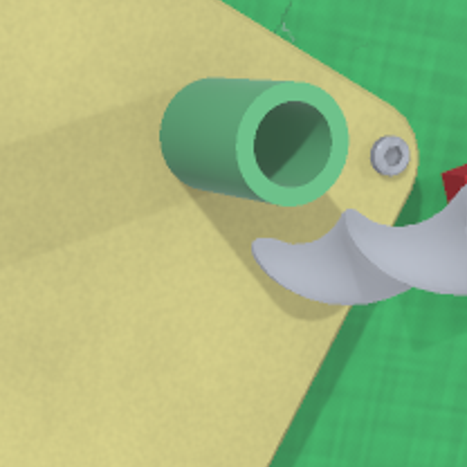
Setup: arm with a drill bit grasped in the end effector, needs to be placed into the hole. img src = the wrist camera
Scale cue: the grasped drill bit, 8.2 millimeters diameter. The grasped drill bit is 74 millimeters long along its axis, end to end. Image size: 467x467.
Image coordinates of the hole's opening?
(293, 144)
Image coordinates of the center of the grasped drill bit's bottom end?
(287, 266)
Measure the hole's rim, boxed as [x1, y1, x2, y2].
[254, 101, 331, 187]
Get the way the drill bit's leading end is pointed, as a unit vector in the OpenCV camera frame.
[-0.22, 0.00, 0.98]
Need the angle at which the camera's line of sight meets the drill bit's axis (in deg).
23°
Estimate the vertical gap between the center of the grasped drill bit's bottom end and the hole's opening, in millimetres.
23.2 mm
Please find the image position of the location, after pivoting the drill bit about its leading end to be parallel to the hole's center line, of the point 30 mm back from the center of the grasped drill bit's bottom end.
(465, 313)
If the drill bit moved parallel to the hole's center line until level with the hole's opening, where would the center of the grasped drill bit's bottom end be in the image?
(187, 239)
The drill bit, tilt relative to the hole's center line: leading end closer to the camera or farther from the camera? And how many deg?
Farther, 6°
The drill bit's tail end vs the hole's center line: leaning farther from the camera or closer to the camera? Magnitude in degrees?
Closer, 6°
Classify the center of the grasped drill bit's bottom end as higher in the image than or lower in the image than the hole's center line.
Lower
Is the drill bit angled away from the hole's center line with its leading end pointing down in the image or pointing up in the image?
Down
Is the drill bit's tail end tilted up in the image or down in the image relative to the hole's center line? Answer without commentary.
Up
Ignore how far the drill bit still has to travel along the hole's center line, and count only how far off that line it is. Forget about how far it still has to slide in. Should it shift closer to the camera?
No
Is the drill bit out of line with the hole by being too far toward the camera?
Yes
